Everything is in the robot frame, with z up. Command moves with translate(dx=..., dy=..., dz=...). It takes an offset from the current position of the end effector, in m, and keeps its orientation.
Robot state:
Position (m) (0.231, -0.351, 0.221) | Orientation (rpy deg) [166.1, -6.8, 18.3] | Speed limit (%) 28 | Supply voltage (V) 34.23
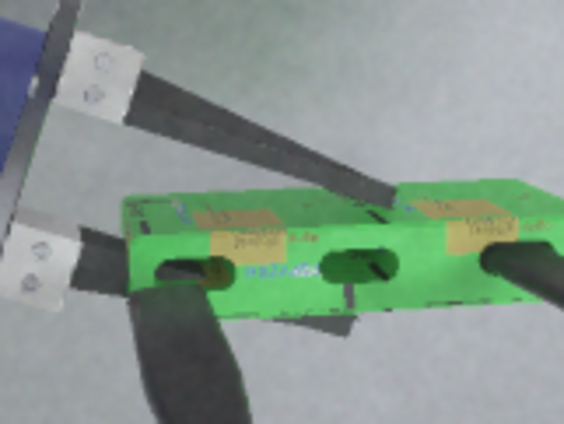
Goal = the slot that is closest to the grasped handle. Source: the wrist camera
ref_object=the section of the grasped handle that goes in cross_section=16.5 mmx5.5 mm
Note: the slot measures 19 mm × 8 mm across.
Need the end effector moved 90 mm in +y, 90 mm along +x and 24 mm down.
translate(dx=0.090, dy=0.090, dz=-0.024)
